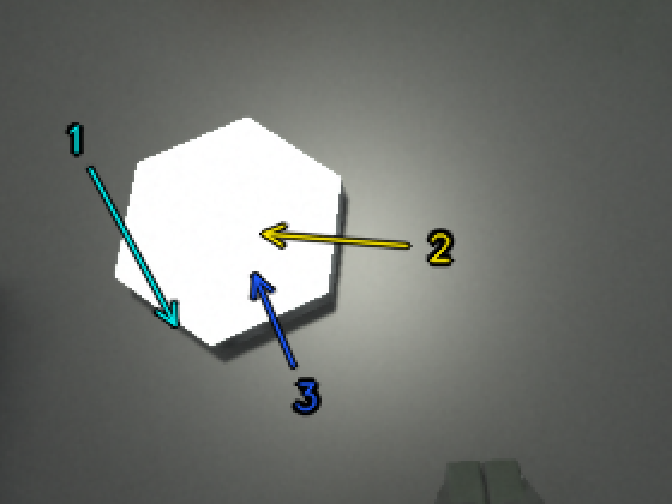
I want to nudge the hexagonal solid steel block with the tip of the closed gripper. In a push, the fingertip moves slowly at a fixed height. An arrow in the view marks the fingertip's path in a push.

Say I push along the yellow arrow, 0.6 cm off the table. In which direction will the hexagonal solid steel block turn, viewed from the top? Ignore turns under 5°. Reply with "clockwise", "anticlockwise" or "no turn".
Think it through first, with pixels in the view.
The push goes from (407, 245) to (264, 233).
In the view, it goes mostly left.
The center of mass is at (234, 232).
The push's line passes through the center of mass.
Pushing left, through the center of mass, slides it with almost no turn.
Answer: no turn
